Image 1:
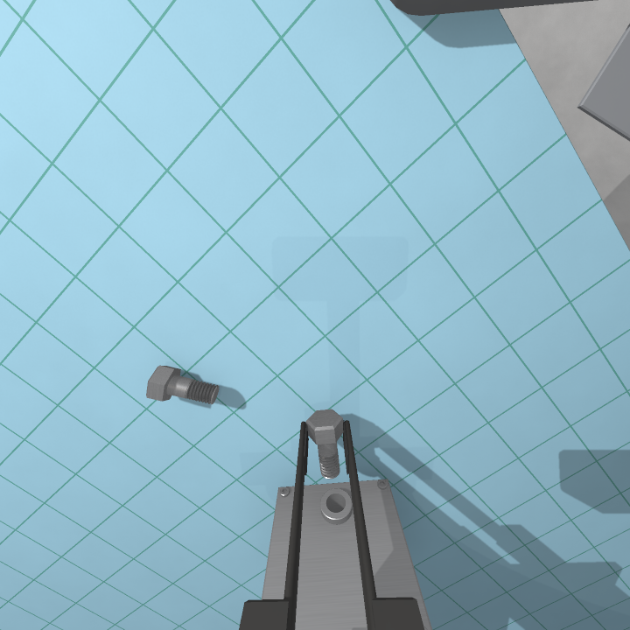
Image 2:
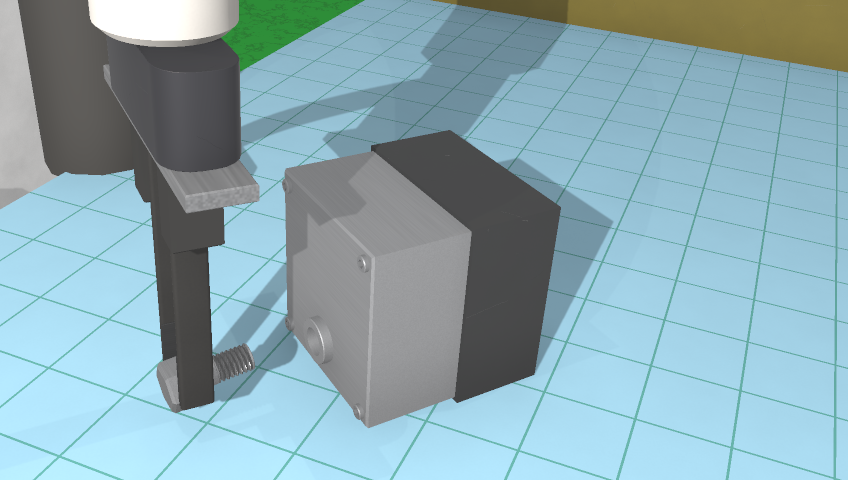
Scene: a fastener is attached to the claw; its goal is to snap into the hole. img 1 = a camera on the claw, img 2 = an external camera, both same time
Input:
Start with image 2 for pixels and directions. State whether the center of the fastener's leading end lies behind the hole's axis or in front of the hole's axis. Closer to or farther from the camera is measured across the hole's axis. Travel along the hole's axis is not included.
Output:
In front
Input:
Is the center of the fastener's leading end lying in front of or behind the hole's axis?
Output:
In front
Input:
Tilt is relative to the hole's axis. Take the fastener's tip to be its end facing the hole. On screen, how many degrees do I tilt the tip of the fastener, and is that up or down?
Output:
5°, down
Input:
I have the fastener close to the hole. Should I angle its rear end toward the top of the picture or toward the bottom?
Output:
Top
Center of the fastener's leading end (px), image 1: (330,471)
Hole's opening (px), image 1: (335,502)
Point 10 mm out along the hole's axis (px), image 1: (334,490)
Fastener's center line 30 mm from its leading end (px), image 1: (325,427)
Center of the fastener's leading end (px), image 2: (249,356)
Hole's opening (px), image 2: (313,341)
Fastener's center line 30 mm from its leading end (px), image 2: (179,383)
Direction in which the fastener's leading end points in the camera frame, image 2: [0.85, -0.31, 0.44]
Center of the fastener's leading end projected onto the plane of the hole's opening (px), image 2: (314,336)
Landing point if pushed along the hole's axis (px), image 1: (333,508)
